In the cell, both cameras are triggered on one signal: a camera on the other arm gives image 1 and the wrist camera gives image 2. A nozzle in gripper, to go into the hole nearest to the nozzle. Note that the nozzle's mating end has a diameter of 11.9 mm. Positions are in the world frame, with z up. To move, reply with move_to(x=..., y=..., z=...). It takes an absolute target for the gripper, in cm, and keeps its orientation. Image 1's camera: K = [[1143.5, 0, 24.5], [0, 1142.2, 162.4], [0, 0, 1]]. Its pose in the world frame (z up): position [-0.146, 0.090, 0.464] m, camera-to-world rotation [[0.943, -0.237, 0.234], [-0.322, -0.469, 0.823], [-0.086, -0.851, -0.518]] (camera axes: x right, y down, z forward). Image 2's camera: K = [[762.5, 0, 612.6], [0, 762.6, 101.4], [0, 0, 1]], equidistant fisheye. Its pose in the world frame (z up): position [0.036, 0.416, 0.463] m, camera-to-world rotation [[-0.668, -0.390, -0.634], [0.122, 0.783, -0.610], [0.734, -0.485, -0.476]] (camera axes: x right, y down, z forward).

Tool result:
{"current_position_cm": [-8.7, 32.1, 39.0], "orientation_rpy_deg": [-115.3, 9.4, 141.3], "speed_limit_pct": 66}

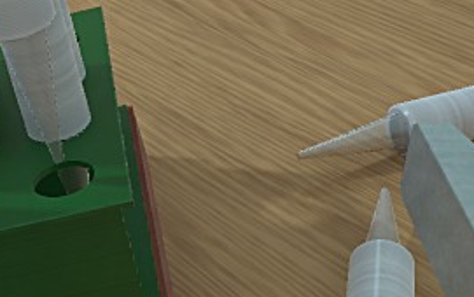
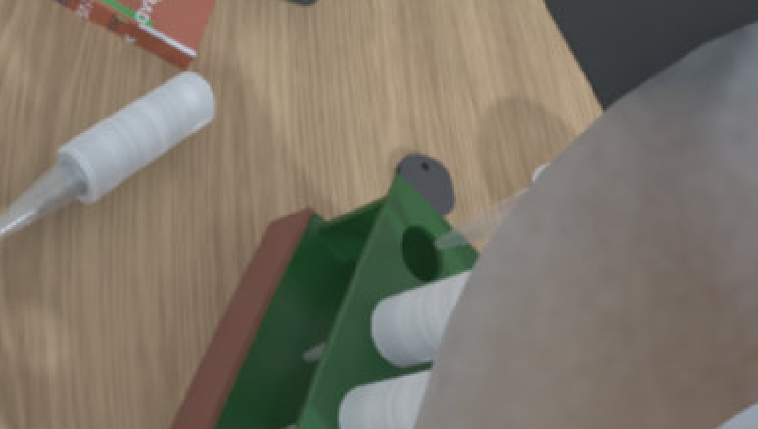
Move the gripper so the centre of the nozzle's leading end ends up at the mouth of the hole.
move_to(x=-8.6, y=32.2, z=38.4)

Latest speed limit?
66%

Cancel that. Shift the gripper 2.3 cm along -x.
move_to(x=-11.0, y=32.1, z=39.0)
